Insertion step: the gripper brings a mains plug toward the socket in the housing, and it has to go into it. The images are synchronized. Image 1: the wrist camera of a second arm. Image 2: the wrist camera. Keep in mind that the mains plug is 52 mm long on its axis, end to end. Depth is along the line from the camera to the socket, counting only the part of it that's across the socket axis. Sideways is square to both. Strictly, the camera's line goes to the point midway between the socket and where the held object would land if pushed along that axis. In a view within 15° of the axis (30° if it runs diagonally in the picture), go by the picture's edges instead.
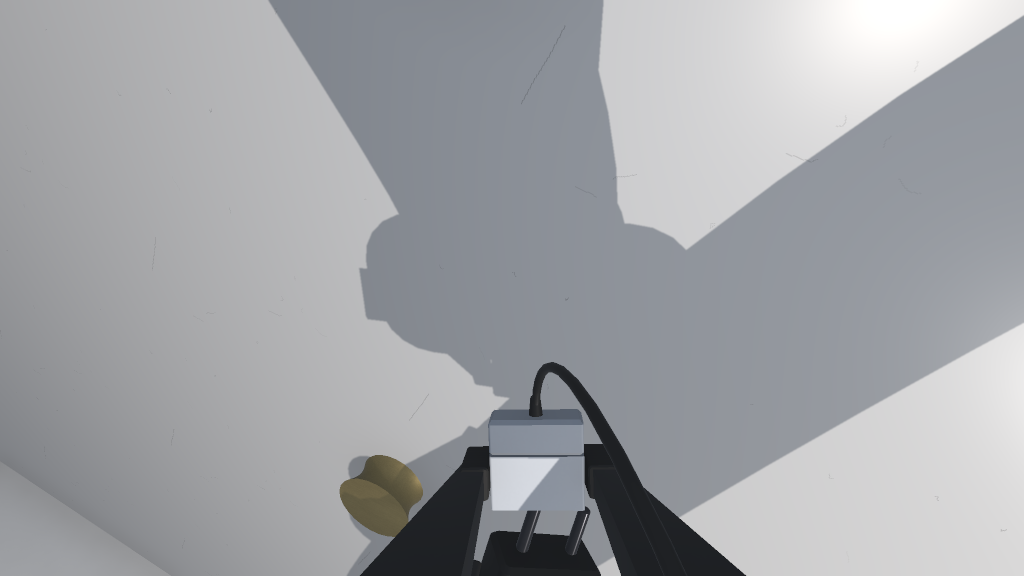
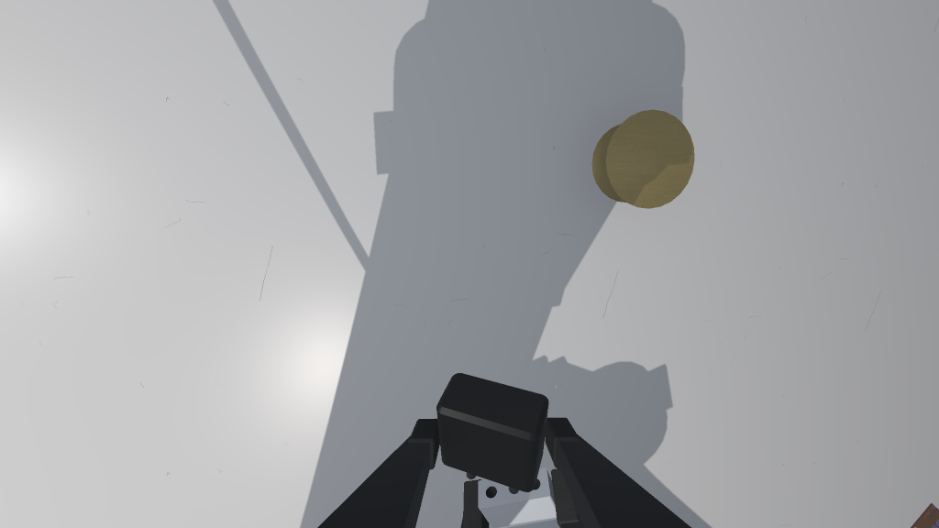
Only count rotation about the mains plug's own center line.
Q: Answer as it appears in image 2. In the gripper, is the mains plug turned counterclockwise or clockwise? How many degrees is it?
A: Clockwise, 20°
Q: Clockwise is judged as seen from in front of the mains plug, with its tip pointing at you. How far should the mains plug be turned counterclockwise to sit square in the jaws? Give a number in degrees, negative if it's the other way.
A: -20
